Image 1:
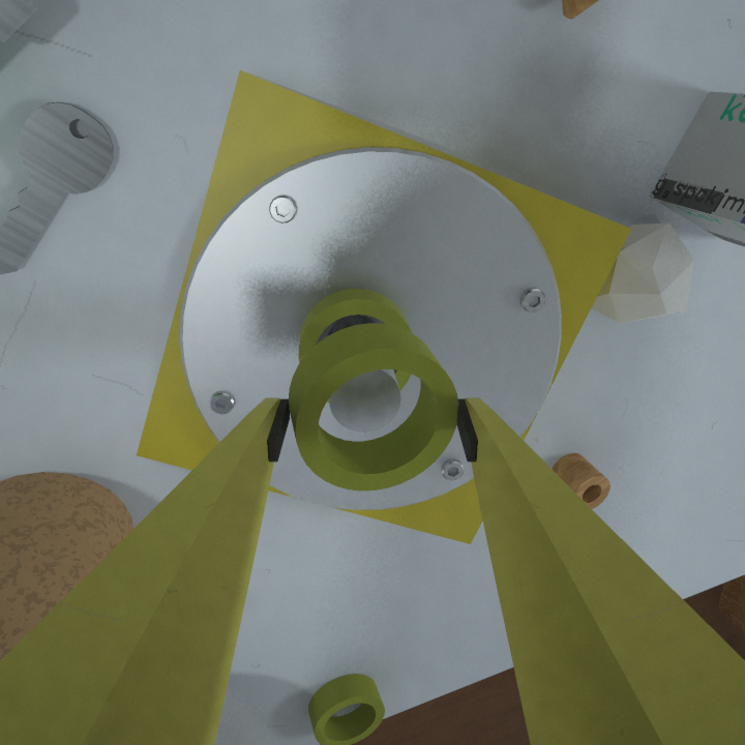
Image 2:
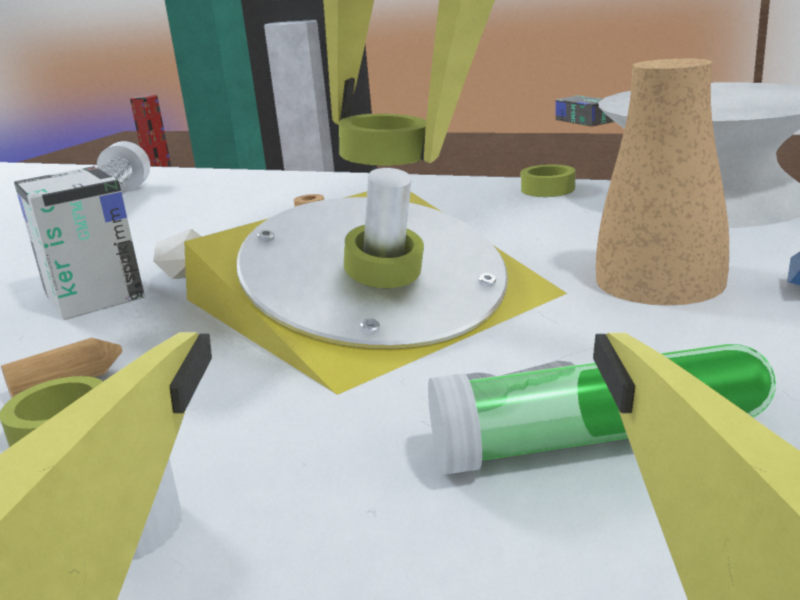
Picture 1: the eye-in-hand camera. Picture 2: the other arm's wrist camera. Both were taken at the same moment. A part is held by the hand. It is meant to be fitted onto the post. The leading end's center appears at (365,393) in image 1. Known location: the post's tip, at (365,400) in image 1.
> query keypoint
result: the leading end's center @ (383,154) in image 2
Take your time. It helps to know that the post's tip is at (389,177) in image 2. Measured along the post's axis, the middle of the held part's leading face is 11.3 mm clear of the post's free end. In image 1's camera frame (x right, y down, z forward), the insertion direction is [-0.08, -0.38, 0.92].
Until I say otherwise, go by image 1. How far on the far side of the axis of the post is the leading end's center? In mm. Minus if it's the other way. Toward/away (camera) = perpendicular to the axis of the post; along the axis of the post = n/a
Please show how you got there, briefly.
Image 1: leading end at (365,393), post at (365,400)
Image 2: leading end at (383,154), post at (389,177)
Let g be the gap along the axis, d the offset away from image 1's camera, and s the offset to the right in image 1
s ≈ 0.4 mm
In image 1 it looks -1.2 mm out along the axis: 0.42 g + 0.91 d = -1.2
In image 2 it looks 7.5 mm out along the axis: 0.9 g + 0.41 d + 0.16 s = 7.5
Solving: g = 11.2 mm, d = -6.5 mm
Answer: -6.5
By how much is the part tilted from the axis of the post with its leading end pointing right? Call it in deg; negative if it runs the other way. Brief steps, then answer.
Leading end at (365,393)
10 mm back along its center line: (378,421)
If it were straight, that would be at (369,416)
The difference has a component of 7.6 px right
At about 5.65 px/mm, that's 7.6 / 5.65 = 1.3 mm
Its back end leans asin(1.3 / 10) = 7° that way, so its leading end points left
Answer: -7
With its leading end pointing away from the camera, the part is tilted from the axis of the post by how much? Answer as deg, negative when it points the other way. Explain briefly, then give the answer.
Leading end at (365,393)
10 mm back along its center line: (378,421)
If it were straight, that would be at (369,416)
The difference has a component of 6.9 px farther from the camera
At about 5.05 px/mm, that's 6.9 / 5.05 = 1.4 mm
Its back end leans asin(1.4 / 10) = 8° that way, so its leading end points closer to the camera
Answer: -8
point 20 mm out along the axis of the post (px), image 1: (372,446)
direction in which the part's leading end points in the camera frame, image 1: [-0.23, -0.47, 0.85]
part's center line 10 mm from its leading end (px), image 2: (383,124)
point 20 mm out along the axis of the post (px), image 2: (394,123)
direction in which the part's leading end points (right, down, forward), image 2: [-0.01, 0.91, 0.42]
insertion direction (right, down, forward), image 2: [-0.08, 0.82, 0.57]
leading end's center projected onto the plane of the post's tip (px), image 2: (381,184)
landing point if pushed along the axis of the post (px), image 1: (361,371)
